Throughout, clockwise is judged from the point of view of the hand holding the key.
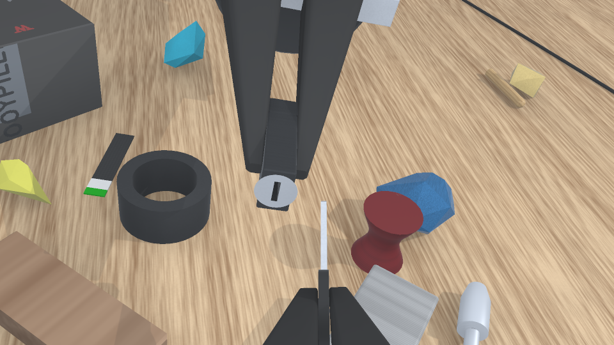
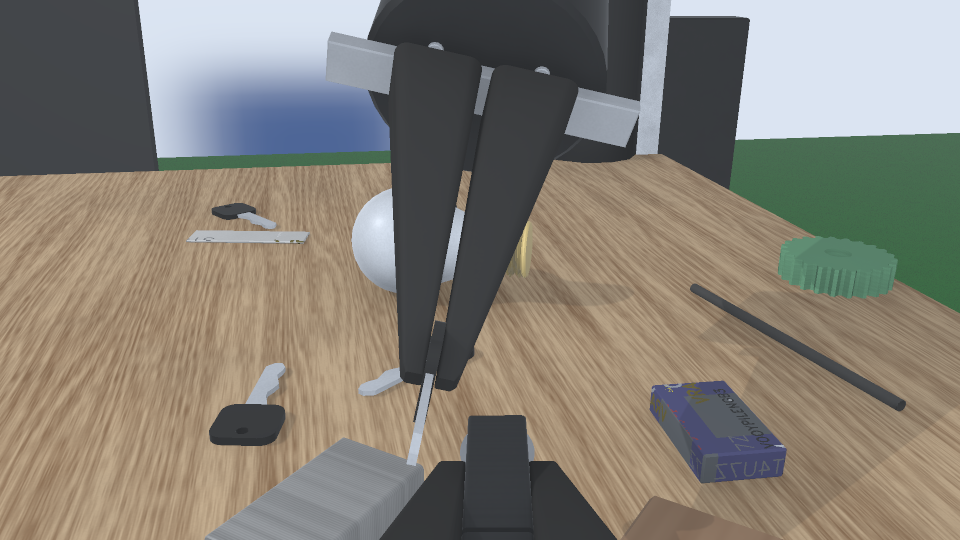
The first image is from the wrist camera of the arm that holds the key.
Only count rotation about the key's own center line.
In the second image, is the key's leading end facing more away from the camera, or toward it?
Toward
